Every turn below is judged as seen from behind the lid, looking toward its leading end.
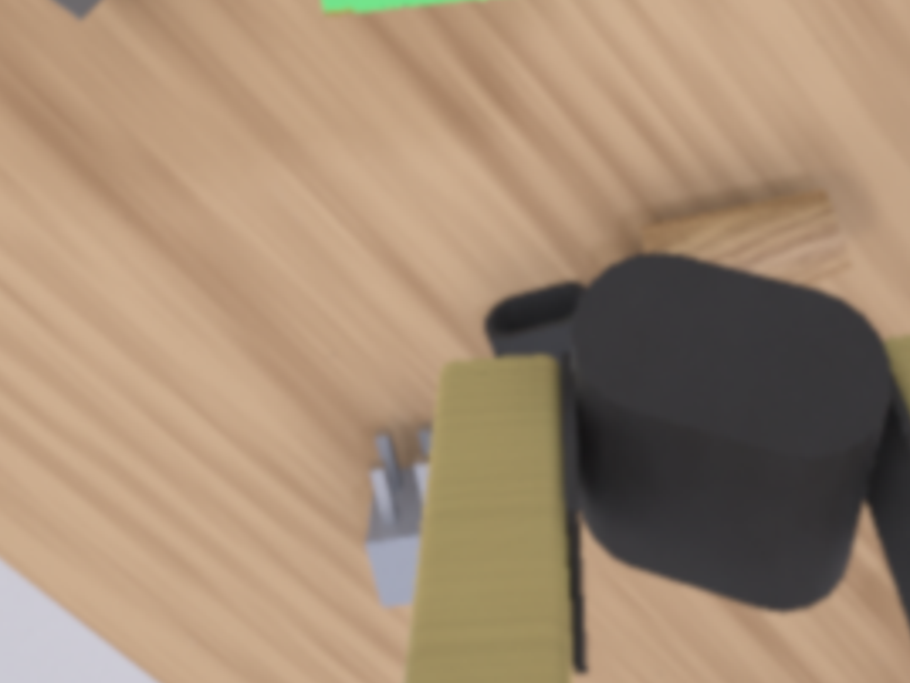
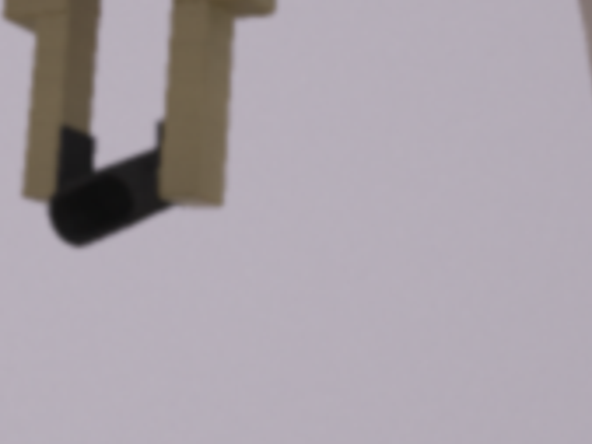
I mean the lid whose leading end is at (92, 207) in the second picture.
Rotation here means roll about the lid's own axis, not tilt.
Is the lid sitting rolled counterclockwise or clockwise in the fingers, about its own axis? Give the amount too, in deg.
21 degrees clockwise
